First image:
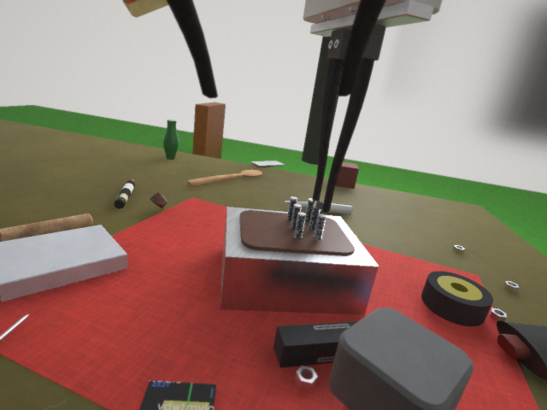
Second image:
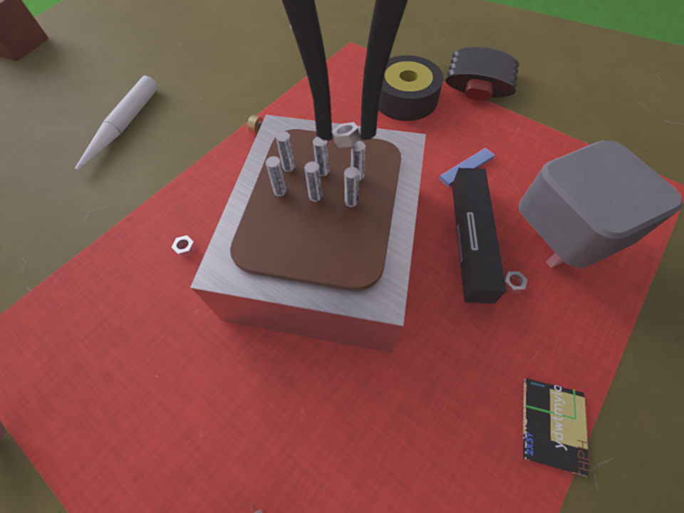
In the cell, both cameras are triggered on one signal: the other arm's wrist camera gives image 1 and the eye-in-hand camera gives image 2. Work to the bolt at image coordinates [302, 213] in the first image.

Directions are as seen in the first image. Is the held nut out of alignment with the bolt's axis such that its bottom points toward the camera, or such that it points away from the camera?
Toward
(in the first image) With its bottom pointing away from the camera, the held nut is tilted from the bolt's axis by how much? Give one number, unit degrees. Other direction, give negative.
-20
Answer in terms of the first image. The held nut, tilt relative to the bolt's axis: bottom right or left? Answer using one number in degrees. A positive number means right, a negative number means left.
-6
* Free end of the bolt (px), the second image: (351, 172)
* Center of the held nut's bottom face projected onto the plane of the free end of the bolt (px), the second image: (347, 146)
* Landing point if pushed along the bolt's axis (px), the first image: (319, 212)
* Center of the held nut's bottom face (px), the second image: (347, 141)
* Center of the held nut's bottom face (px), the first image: (320, 209)
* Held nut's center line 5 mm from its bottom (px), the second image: (344, 129)
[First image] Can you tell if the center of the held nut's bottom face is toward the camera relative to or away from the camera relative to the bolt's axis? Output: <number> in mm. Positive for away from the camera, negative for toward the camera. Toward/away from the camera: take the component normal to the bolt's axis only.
+7.9
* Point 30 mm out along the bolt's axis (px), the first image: (309, 171)
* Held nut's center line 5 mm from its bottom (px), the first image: (322, 202)
